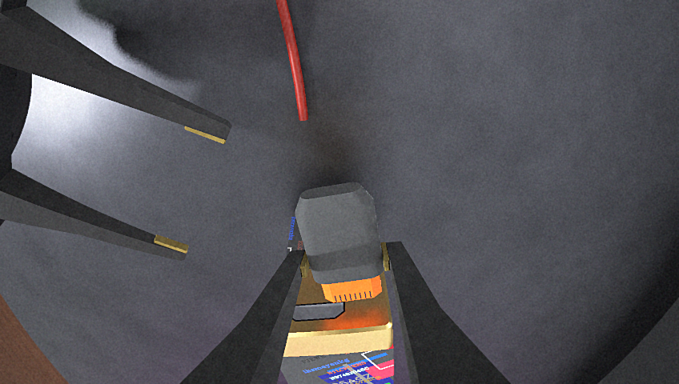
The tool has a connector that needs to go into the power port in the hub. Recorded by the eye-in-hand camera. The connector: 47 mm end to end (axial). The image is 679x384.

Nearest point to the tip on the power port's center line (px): (312, 299)
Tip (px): (353, 294)
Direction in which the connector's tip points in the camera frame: [0.19, 0.90, 0.40]
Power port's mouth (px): (315, 311)
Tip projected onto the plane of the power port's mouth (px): (355, 306)

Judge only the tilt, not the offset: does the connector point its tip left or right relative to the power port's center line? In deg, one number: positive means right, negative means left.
3

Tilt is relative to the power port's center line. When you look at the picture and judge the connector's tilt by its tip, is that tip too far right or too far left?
The tip is too far right.

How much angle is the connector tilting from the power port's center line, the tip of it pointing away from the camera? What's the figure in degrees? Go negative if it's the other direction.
-8

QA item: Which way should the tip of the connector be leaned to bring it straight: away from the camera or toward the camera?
The tip should be leaned 8° away from the camera.
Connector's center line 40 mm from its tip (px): (334, 209)
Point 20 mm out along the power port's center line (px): (307, 280)
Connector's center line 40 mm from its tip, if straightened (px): (342, 216)
